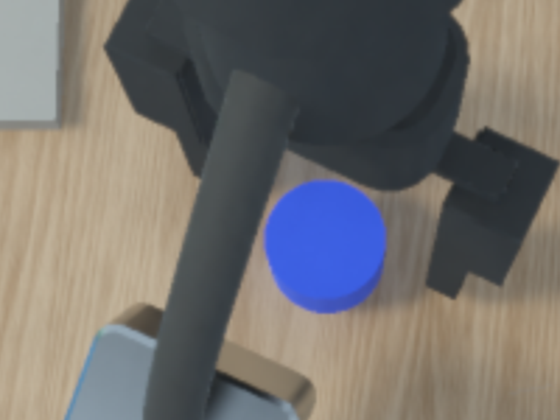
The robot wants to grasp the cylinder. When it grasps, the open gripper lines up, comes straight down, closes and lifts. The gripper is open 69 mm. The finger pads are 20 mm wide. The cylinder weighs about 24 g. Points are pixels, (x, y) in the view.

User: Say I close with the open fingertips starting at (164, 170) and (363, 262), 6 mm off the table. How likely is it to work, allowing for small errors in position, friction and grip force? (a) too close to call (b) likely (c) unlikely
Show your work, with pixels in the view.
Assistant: Way in: a finger hits the cylinder at (377, 268).
Answer: c
